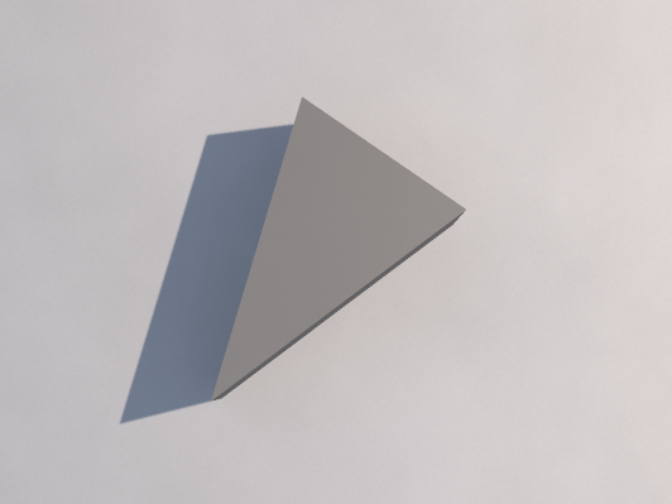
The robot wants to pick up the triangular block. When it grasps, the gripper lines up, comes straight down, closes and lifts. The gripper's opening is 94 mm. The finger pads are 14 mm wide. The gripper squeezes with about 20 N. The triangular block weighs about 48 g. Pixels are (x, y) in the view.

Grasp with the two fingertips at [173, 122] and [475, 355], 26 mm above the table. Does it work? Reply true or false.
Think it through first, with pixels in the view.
Way in: clear.
The fingers overlap it by 3 mm from their tips.
Width at the pads: 35 mm
Once gripped, the pads press on it about 20° from head-on.
Weight: about 48 g
Center of mass: [326, 241], 1 mm horizontally from the middle of where it's gripped
The pads can hold that.
Answer: true
